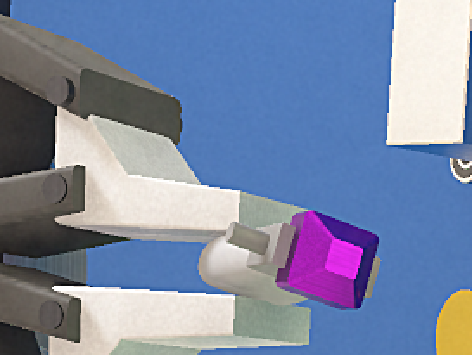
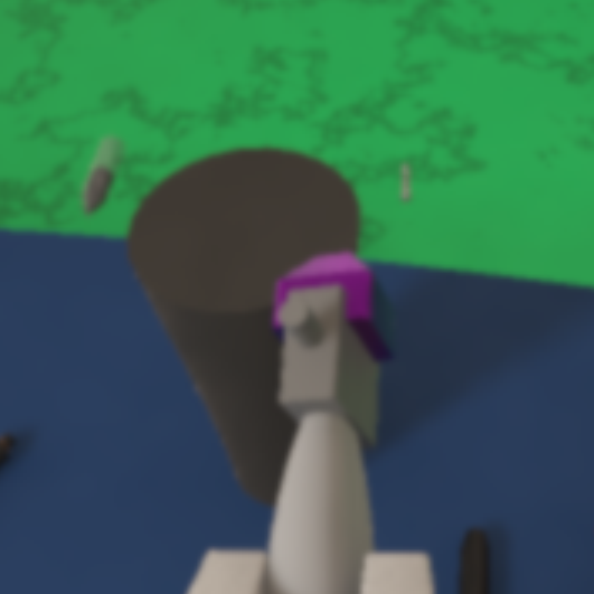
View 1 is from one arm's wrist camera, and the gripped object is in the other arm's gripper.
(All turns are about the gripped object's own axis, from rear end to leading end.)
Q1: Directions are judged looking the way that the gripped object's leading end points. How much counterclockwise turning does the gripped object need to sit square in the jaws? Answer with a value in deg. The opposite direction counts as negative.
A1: -13
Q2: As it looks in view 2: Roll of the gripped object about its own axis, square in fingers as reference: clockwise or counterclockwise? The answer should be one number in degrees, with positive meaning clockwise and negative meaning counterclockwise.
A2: -13
